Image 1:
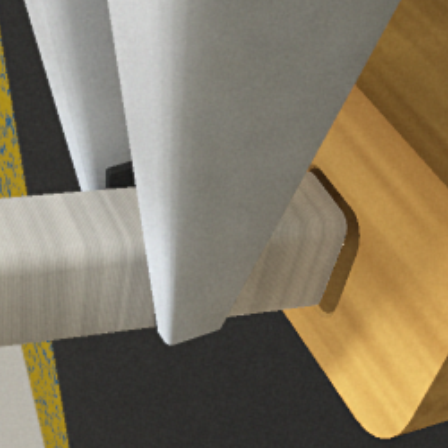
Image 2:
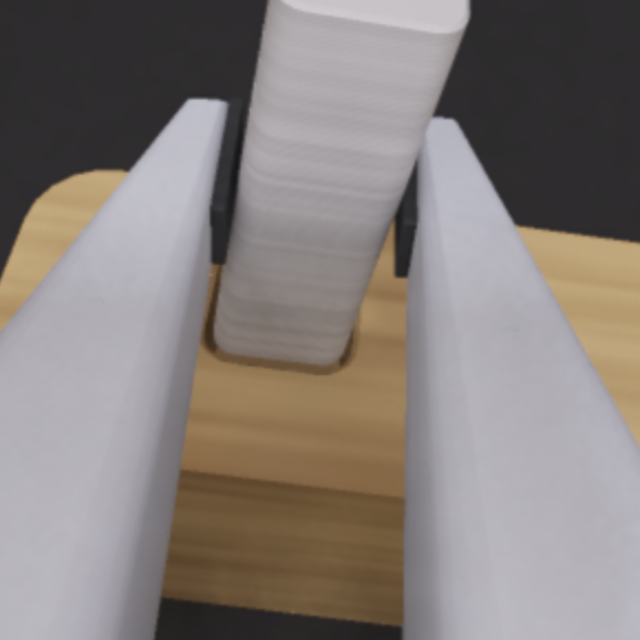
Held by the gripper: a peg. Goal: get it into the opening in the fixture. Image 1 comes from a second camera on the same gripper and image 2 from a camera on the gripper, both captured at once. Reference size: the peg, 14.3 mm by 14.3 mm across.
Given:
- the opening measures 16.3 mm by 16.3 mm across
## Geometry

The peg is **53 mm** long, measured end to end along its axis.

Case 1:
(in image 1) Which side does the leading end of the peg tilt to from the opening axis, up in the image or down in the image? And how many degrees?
Down, 6°
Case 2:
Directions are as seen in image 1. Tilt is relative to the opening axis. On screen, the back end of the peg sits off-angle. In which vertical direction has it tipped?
Up
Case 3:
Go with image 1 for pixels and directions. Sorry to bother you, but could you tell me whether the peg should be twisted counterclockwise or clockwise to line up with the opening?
Clockwise
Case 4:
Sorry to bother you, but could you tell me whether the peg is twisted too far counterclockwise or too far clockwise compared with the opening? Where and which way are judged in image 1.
Counterclockwise
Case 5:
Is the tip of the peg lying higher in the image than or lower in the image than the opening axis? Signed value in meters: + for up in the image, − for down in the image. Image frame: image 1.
0.0006
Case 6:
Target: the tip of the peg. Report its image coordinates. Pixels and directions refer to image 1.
(313, 240)
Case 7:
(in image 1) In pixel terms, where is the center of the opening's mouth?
(317, 243)
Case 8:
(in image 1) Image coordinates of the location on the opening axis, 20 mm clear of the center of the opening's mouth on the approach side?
(197, 273)
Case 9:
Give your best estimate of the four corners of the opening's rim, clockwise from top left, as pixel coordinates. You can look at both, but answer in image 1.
(307, 158), (363, 228), (327, 323), (280, 256)
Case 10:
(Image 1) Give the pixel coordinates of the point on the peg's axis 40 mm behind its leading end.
(55, 268)
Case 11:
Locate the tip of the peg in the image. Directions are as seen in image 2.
(283, 301)
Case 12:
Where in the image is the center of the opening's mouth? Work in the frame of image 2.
(284, 300)
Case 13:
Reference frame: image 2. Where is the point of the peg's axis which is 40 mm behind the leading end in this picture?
(345, 66)
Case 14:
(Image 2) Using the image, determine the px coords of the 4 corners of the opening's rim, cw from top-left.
(224, 232), (362, 251), (349, 374), (198, 354)
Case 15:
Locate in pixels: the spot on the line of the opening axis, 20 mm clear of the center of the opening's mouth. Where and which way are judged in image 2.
(298, 185)
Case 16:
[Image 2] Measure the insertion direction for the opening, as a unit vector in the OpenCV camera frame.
[-0.14, 0.71, 0.69]
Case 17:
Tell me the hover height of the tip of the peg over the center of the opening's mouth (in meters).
0.0011 m
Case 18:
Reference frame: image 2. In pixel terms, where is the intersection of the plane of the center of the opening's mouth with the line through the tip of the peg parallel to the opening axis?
(282, 307)
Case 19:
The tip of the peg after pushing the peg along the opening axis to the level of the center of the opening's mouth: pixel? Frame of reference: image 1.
(319, 238)
